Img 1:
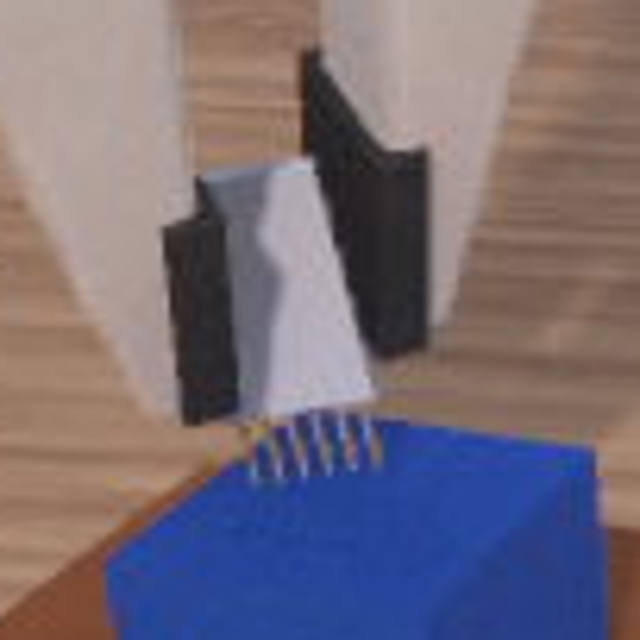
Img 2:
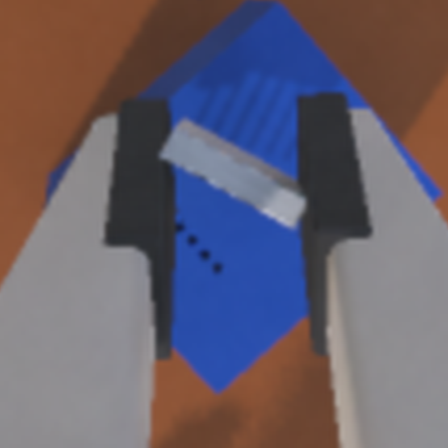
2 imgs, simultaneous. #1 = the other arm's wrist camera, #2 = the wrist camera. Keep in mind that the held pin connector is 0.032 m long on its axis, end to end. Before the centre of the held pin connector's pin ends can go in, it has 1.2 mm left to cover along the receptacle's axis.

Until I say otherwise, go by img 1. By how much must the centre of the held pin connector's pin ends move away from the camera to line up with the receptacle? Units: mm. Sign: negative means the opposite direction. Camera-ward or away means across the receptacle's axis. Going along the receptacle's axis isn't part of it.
-12
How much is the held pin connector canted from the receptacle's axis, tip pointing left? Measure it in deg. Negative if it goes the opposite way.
-9
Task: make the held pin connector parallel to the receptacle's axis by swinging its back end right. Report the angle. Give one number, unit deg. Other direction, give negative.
9
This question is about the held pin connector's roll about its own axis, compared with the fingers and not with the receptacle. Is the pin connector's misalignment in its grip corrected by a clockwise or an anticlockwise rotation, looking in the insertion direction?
Anticlockwise
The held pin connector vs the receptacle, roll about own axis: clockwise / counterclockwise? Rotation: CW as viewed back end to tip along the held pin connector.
Counterclockwise
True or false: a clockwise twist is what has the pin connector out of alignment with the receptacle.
False
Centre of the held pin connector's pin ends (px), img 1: (318,474)
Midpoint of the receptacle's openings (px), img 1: (297,535)
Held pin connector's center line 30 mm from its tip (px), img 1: (238,190)
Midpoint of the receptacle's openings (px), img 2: (186,233)
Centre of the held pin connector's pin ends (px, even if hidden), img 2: (234,157)
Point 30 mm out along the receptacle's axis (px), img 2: (211,290)
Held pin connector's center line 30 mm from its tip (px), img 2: (234,176)
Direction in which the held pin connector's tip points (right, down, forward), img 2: [0.00, -0.04, 1.00]
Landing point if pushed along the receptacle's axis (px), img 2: (233,156)
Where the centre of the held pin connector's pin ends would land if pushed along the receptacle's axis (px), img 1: (319,485)
